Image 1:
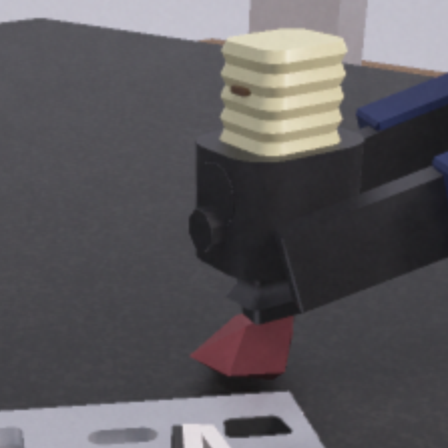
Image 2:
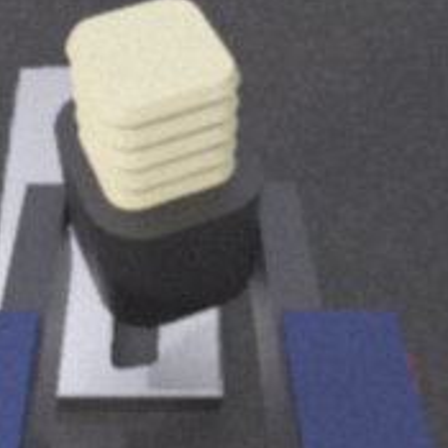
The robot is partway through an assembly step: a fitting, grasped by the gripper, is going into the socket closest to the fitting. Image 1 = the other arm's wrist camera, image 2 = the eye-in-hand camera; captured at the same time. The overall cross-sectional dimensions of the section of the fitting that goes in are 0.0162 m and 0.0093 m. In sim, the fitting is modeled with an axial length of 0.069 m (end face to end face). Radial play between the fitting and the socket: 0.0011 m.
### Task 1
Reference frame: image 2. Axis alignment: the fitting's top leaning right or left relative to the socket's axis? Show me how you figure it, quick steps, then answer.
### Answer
Leading end at (162, 287)
50 mm back along its center line: (154, 130)
If it were straight, that would be at (163, 135)
The difference has a component of 8.4 px left
At about 5.84 px/mm, that's 8.4 / 5.84 = 1.4 mm
Its top leans asin(1.4 / 50) = 2° that way, so its leading end points right
So: Left
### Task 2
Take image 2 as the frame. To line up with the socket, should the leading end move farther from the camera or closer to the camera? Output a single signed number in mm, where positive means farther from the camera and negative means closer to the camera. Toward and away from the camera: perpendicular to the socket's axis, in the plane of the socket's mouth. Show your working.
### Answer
Image 2: leading end at (162, 287), socket at (135, 335)
Image 1: leading end at (271, 313), socket at (255, 426)
Let g be the gap along the axis, d the offset away from image 2's camera, and s the offset to the right in image 2
s ≈ 6.7 mm
In image 2 it looks 10.1 mm out along the axis: 0.47 g + 0.88 d - 0.03 s = 10.1
In image 1 it looks 30.4 mm out along the axis: 0.89 g - 0.13 d + 0.44 s = 30.4
Solving: g = 30.2 mm, d = -4.4 mm
So: 4.4
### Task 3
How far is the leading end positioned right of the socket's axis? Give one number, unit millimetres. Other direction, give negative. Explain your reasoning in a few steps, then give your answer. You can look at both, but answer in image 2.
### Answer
Leading end at (162, 287), socket at (135, 335)
Gap along the axis ≈ 30.3 mm
Pushed straight in, it lands at (162, 350)
Its miss has a component of 26.9 px right
Scale that way ≈ 4.03 px/mm
Offset = 26.9 / 4.03 = 6.7 mm
So: 6.7
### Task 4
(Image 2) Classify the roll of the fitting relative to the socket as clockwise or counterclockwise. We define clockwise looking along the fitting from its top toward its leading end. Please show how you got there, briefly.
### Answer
Across its leading end, its midline runs from (143, 294) to (181, 280)
Matched to the socket, that would run from (142, 287) to (183, 287)
So it's rolled about 22° counterclockwise
So: Counterclockwise
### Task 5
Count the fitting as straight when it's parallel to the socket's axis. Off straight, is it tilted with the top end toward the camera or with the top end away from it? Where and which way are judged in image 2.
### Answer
Top away
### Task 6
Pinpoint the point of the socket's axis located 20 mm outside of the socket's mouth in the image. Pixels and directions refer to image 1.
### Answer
(259, 360)
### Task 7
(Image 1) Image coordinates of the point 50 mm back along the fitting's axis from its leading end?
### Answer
(280, 121)
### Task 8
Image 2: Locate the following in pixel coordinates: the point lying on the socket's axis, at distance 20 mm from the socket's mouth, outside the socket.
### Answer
(132, 294)
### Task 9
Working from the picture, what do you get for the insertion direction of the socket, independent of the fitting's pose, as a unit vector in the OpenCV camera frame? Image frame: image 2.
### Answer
[0.00, 0.55, 0.83]
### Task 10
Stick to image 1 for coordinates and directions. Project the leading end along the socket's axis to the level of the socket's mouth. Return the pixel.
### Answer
(264, 414)
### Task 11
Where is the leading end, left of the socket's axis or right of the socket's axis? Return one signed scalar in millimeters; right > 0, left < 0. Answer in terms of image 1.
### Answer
2.3
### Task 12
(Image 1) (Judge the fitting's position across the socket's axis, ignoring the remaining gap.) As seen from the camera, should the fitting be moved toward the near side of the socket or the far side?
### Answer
near
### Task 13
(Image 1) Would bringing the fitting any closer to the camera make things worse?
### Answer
No
